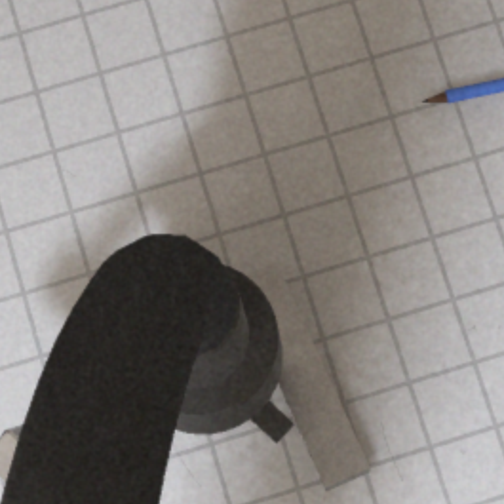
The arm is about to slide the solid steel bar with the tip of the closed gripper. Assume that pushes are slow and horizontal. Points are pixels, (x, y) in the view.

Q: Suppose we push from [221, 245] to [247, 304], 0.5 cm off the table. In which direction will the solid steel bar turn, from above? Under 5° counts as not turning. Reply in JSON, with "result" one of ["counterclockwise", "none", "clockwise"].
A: {"result": "none"}
